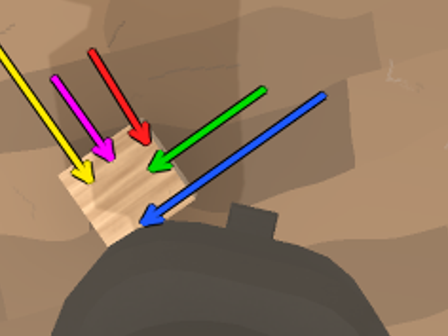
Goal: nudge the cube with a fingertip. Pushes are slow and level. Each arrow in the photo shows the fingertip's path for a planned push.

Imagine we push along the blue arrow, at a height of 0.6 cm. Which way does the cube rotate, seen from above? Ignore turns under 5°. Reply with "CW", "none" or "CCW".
CW
